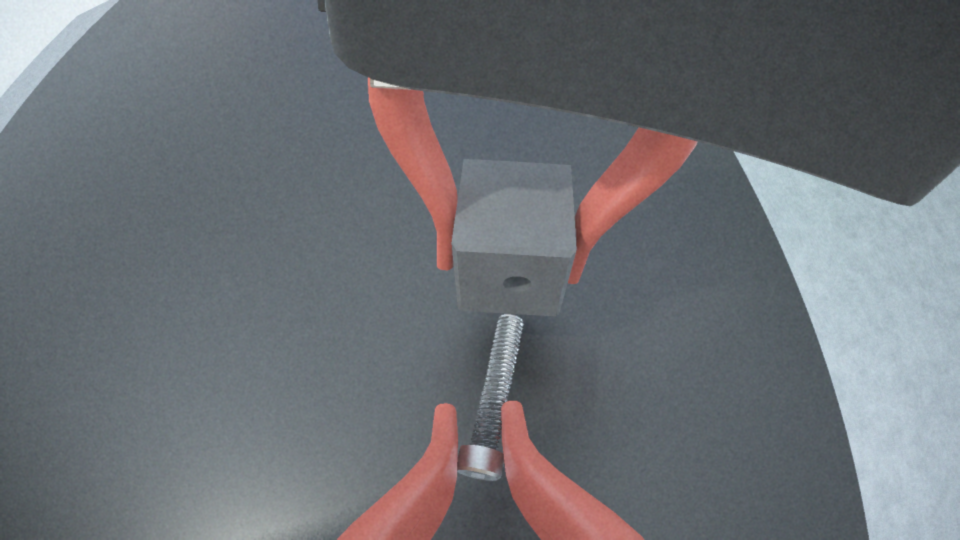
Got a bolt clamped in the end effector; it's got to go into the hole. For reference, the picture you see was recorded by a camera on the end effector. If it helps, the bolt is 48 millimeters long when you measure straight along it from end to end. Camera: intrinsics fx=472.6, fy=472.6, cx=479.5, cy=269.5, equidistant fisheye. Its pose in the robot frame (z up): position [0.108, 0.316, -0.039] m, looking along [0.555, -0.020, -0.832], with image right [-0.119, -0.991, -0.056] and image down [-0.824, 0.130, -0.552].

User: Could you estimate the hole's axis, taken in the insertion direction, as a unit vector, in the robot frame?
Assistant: [0.98, -0.19, -0.01]
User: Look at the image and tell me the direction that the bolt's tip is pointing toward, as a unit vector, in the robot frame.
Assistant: [0.95, -0.32, -0.04]
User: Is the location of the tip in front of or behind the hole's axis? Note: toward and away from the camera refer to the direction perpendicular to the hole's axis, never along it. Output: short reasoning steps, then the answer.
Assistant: Tip at (511, 320), hole at (517, 284)
Gap along the axis ≈ 11.9 mm
Pushed straight in, it lands at (512, 287)
Its miss has a component of 3.4 px away from the viewer
Scale that way ≈ 1.67 px/mm
Offset = 3.4 / 1.67 = 2.0 mm
So: Behind
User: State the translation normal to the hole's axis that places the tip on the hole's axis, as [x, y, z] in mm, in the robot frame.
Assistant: [-0.3, -1.5, 2.0]
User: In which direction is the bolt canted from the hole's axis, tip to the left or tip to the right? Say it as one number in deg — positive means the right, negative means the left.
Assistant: 8
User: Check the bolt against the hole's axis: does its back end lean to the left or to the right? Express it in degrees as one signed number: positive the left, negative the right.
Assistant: 8
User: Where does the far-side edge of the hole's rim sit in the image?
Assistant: (516, 291)
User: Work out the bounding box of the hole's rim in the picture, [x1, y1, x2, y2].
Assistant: [503, 276, 531, 291]
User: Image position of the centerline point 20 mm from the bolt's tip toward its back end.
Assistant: (498, 379)
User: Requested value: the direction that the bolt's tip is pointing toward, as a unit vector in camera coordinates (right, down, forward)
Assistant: [0.21, -0.80, 0.56]
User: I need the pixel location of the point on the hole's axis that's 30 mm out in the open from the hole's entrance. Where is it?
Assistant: (513, 373)
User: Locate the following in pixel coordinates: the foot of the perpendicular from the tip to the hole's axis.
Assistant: (515, 317)
